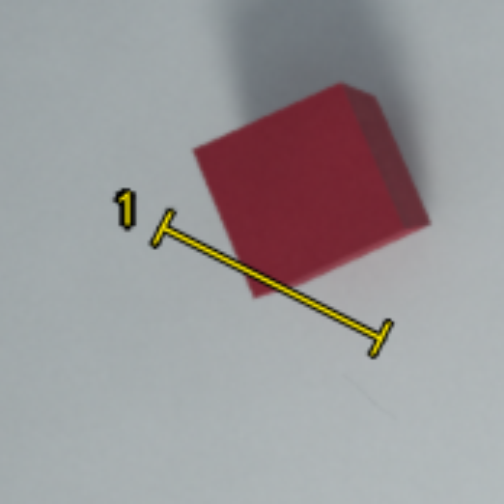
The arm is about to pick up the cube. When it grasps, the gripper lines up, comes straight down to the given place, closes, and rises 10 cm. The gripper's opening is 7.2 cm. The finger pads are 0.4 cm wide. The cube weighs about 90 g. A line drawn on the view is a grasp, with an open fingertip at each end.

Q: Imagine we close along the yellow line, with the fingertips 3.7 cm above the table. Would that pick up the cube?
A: No.
